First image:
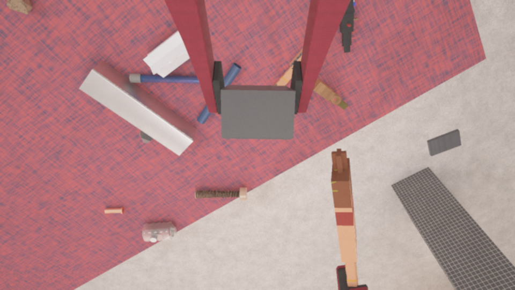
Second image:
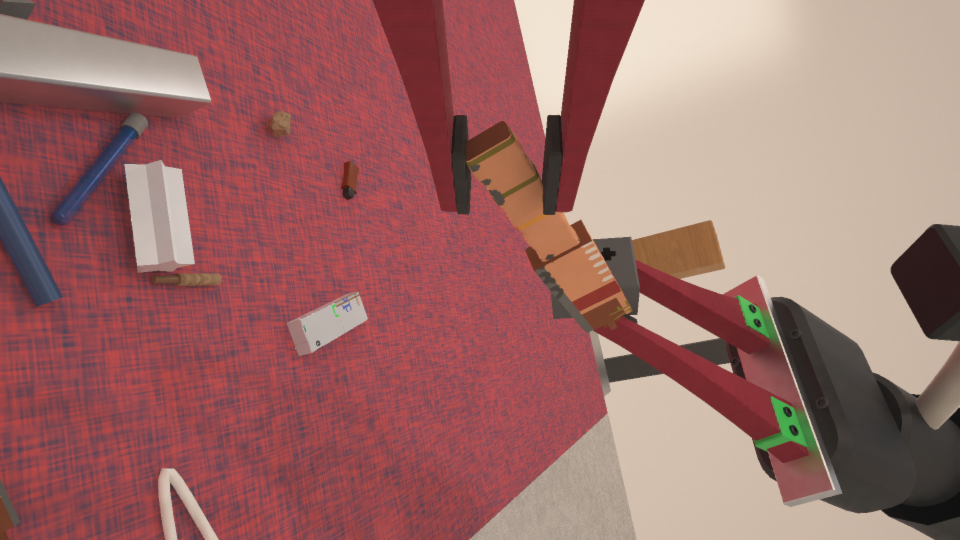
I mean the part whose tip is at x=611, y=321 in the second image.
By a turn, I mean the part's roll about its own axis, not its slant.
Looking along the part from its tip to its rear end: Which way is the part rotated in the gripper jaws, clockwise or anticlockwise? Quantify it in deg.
20.2° clockwise

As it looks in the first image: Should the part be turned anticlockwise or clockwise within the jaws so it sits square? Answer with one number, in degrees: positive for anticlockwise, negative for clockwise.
20.2

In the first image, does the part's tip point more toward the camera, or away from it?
Toward

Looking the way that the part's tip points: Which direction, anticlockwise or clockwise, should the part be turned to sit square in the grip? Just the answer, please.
Clockwise

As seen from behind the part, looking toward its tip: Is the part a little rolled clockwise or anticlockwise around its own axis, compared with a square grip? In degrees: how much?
20.2° anticlockwise
